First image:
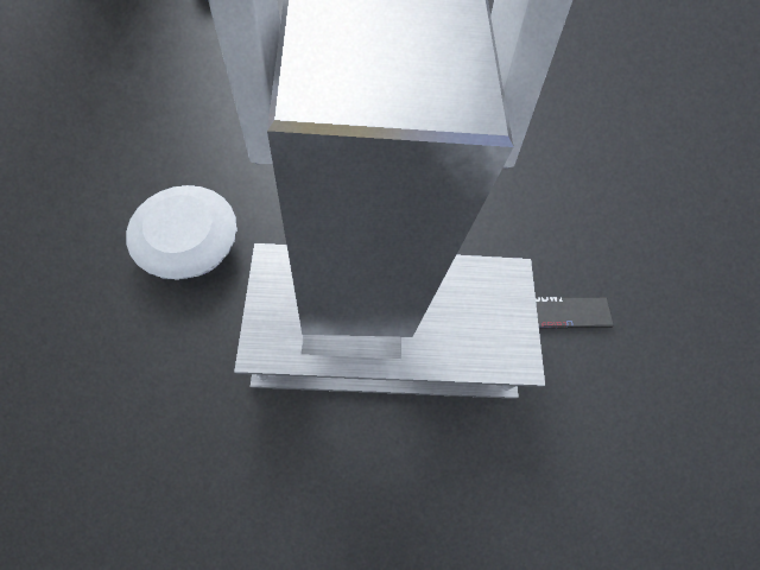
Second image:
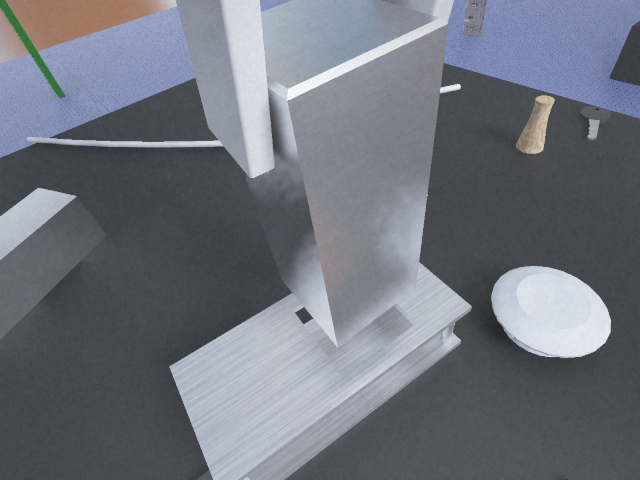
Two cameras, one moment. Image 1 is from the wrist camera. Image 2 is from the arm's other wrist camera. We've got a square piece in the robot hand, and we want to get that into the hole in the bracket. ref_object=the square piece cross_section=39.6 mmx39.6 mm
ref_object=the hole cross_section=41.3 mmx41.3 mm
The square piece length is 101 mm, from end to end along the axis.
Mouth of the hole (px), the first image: (354, 309)
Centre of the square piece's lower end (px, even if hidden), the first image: (358, 287)
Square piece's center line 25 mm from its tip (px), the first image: (362, 255)
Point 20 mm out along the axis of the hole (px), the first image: (354, 292)
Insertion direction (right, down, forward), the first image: [-0.07, 0.39, 0.92]
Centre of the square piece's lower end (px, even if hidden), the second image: (346, 285)
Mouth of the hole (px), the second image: (352, 316)
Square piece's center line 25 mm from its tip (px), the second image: (341, 248)
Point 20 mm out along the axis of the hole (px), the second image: (349, 291)
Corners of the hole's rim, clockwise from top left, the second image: (292, 309), (360, 267), (416, 323), (342, 376)
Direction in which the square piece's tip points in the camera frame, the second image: [0.12, 0.65, 0.75]
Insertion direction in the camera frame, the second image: [0.12, 0.68, 0.72]
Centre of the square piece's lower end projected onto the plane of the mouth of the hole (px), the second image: (350, 317)
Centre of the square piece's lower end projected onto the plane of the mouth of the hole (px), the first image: (357, 309)

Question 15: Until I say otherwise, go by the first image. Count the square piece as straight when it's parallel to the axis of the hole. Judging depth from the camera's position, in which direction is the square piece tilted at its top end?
Away from the camera's position

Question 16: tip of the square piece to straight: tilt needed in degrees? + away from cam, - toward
+2°

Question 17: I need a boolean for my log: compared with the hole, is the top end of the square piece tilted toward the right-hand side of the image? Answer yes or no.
yes

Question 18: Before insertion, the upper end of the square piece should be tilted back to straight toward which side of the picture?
Left

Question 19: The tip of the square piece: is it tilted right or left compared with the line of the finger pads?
Left

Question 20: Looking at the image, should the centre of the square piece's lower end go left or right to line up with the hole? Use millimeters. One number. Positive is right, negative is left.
-1.3

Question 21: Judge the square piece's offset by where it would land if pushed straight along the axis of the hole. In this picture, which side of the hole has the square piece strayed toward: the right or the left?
It has strayed toward the right.

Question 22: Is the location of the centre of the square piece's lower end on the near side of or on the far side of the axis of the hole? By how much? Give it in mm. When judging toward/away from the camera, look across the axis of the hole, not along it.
0.1 mm to the far side
